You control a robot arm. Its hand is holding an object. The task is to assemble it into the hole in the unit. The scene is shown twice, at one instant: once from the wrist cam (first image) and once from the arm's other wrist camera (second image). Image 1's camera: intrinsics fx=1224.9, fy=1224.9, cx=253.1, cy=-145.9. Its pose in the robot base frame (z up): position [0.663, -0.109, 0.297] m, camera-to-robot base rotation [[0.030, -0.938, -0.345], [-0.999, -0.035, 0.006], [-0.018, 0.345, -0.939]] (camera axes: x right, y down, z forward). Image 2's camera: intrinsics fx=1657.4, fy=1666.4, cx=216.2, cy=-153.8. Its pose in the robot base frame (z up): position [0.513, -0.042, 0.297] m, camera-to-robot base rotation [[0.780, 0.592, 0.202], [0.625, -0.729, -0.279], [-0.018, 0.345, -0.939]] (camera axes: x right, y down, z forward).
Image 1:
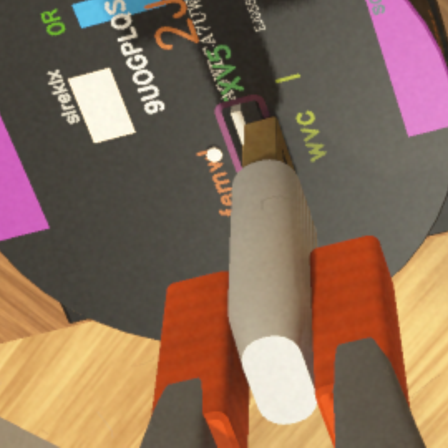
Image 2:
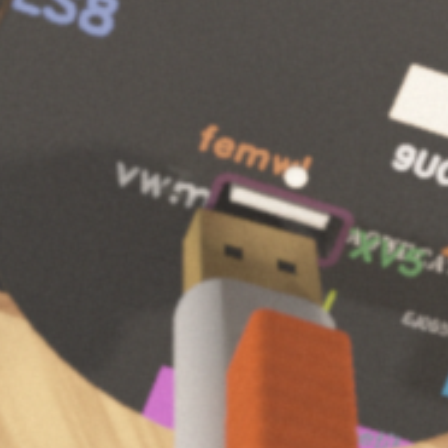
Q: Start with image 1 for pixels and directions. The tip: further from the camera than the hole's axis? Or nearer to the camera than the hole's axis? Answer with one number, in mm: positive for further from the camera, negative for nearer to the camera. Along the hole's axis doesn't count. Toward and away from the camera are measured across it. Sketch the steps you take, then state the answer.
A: Image 1: tip at (273, 158), hole at (252, 143)
Image 2: tip at (249, 240), hole at (276, 220)
Let g be the gap along the axis, d the offset away from image 1's camera, and s the offset to the right in image 1
s ≈ 2.7 mm
In image 1 it looks 1.9 mm out along the axis: 0.55 g + 0.83 d - 0.01 s = 1.9
In image 2 it looks 1.9 mm out along the axis: 0.54 g - 0.54 d + 0.65 s = 1.9
Solving: g = 1.6 mm, d = 1.3 mm
=> 1.3
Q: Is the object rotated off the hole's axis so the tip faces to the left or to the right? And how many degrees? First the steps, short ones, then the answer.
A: Tip at (273, 158)
30 mm back along its center line: (277, 303)
If it were straight, that would be at (272, 318)
The difference has a component of 4.6 px to the right
At about 9.24 px/mm, that's 4.6 / 9.24 = 0.5 mm
Its back end leans asin(0.5 / 30) = 1° that way, so its tip points to the left
=> left, 1°
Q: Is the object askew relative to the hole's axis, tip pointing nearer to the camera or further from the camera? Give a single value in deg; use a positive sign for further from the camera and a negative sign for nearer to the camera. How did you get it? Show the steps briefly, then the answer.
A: Tip at (273, 158)
30 mm back along its center line: (277, 303)
If it were straight, that would be at (272, 318)
The difference has a component of 14.7 px nearer to the camera
At about 7.49 px/mm, that's 14.7 / 7.49 = 2.0 mm
Its back end leans asin(2.0 / 30) = 4° that way, so its tip points further from the camera
=> 4
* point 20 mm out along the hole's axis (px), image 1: (249, 240)
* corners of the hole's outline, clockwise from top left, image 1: (220, 108), (257, 99), (285, 177), (248, 186)
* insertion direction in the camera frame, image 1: [0.02, -0.34, 0.94]
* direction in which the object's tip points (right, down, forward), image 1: [0.00, -0.28, 0.96]
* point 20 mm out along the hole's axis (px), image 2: (280, 350)
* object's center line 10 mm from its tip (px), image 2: (254, 308)
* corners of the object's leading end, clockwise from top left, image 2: (198, 205), (315, 239), (299, 275), (183, 242)
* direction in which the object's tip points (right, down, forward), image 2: [-0.02, -0.39, 0.92]
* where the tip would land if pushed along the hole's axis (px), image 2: (249, 232)
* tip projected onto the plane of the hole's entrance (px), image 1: (273, 152)
